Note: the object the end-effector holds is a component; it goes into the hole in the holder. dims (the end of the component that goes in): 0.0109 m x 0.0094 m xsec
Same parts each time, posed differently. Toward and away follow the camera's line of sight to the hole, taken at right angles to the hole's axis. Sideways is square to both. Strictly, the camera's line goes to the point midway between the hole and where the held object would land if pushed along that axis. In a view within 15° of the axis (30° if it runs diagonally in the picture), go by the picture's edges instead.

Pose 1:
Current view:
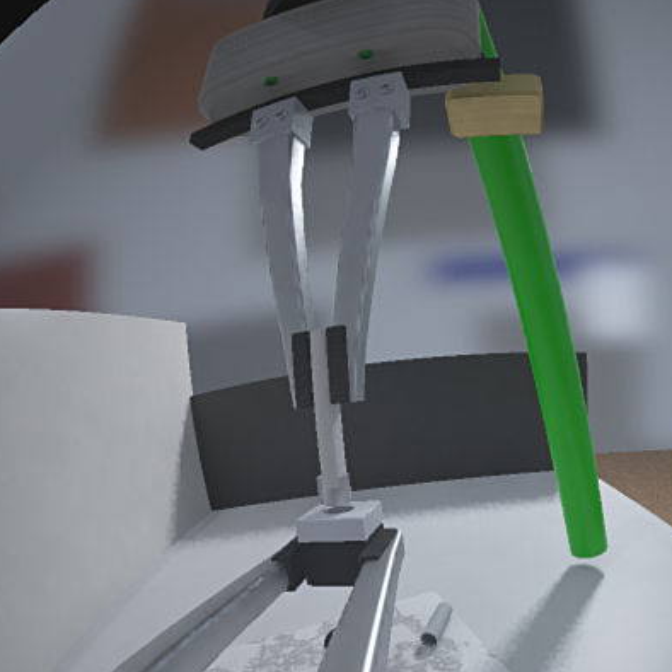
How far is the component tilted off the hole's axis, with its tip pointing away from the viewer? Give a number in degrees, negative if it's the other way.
0.0

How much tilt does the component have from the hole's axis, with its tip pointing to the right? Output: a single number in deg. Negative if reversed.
0.0

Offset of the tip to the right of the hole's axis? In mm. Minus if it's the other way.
0.0

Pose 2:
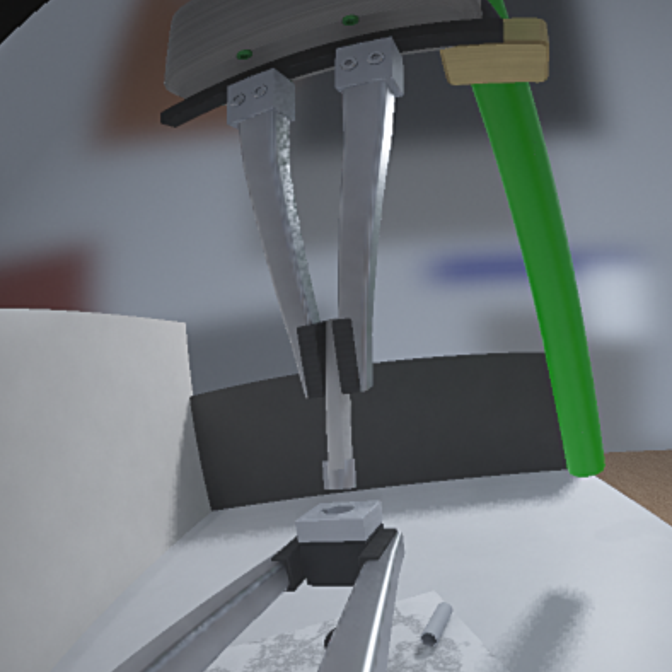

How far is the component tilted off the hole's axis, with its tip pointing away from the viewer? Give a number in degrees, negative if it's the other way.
-8.9

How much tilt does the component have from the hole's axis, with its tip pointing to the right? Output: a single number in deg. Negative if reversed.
-3.2

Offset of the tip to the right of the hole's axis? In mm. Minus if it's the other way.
2.1

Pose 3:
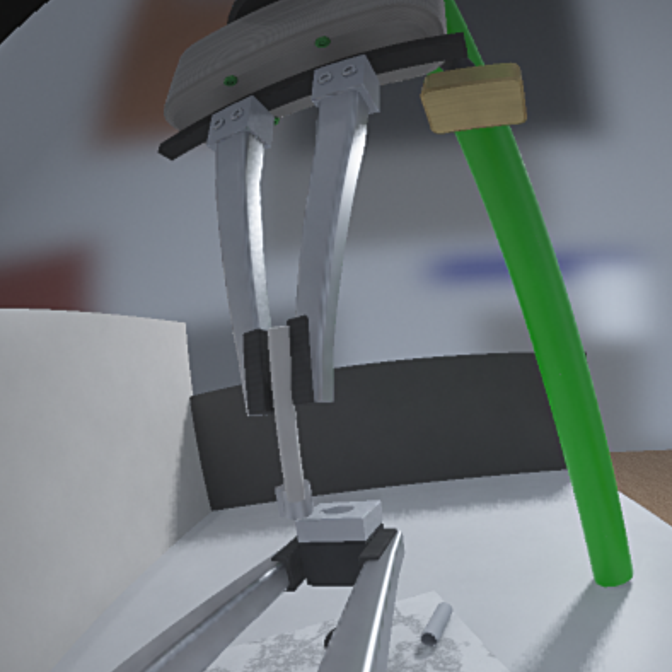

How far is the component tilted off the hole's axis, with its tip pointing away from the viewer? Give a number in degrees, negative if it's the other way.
12.3

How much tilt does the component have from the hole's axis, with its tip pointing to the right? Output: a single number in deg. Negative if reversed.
-0.1

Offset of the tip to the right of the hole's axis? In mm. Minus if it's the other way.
-13.1

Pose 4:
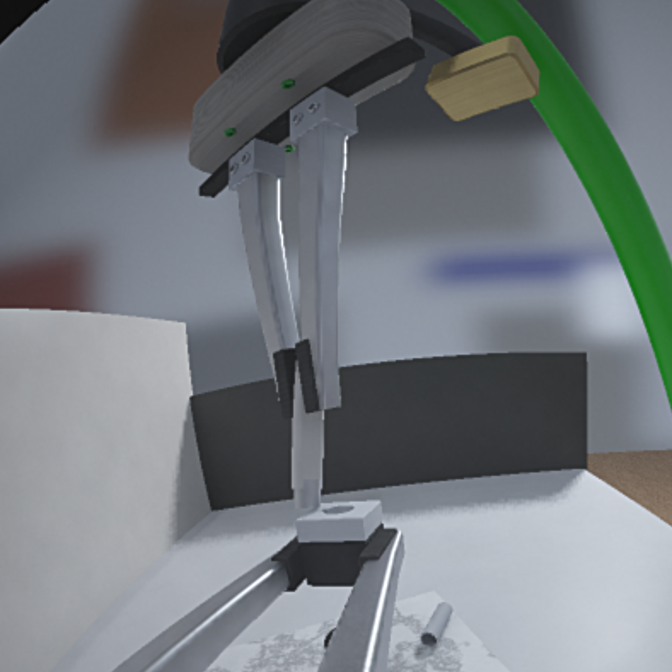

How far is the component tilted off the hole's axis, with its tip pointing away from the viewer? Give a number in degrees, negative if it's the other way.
-11.4

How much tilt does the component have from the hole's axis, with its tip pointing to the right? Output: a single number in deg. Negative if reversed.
-7.4

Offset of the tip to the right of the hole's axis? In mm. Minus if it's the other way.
-10.6
